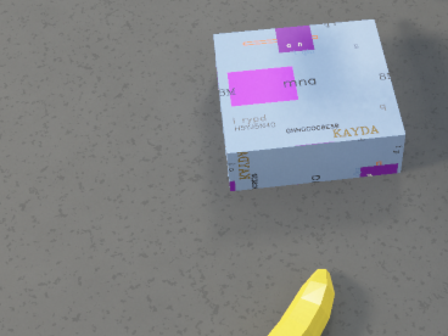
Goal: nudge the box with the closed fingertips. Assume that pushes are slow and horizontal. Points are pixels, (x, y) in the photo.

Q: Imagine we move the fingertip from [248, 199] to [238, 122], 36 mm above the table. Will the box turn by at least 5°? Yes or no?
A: Yes
